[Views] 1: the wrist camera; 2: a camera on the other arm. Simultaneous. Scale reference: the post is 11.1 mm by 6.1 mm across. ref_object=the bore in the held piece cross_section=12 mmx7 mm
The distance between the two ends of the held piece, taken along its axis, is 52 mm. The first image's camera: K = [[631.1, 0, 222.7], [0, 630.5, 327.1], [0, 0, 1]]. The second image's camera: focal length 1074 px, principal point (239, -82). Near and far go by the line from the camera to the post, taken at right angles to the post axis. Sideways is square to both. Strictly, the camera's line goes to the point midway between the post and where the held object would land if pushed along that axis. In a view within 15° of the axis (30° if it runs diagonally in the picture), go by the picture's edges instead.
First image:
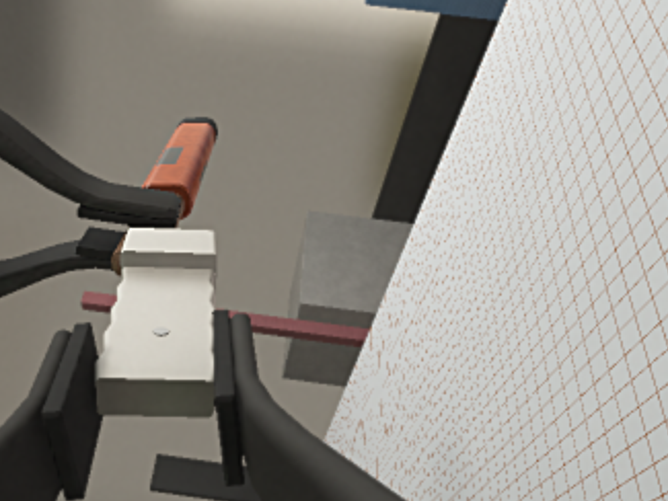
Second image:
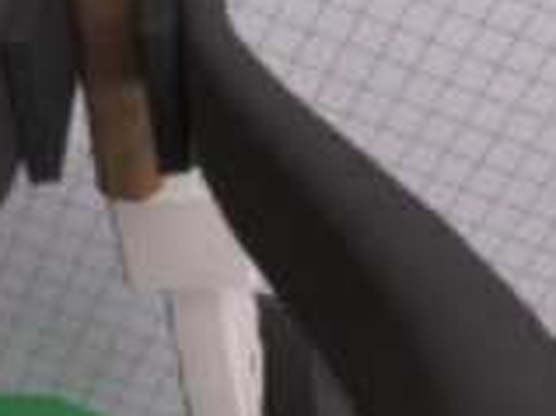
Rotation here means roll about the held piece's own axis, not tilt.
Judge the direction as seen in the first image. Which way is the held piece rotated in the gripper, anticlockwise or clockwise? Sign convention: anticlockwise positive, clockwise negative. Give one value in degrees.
-8
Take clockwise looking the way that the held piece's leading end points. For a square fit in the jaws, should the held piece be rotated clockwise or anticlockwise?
Anticlockwise
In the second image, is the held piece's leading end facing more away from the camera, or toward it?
Toward
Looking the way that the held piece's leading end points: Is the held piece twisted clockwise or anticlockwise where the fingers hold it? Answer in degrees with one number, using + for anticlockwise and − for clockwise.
-8
